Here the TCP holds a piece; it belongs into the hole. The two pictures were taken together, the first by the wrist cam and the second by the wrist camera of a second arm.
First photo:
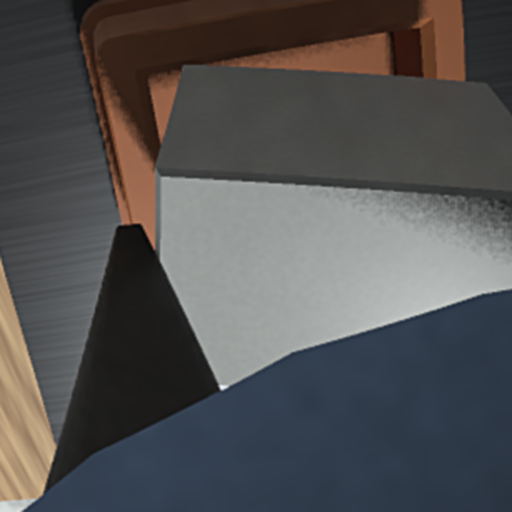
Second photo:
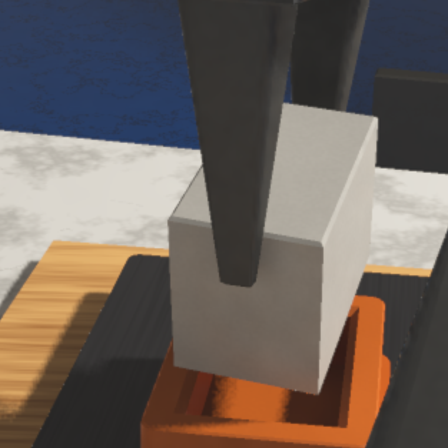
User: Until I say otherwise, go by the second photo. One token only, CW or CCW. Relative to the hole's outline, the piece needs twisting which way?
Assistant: CCW

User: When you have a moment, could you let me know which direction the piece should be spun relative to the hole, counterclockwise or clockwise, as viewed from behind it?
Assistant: Counterclockwise

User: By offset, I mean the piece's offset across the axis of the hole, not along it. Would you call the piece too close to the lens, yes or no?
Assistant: No

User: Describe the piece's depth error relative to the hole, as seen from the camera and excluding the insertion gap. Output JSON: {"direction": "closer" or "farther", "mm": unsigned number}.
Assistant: {"direction": "farther", "mm": 1.8}

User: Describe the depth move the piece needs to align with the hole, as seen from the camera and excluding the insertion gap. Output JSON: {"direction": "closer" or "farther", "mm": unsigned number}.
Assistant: {"direction": "closer", "mm": 1.8}

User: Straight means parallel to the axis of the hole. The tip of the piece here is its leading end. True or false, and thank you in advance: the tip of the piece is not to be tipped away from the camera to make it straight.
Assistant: True

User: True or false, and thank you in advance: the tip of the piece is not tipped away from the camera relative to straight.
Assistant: False
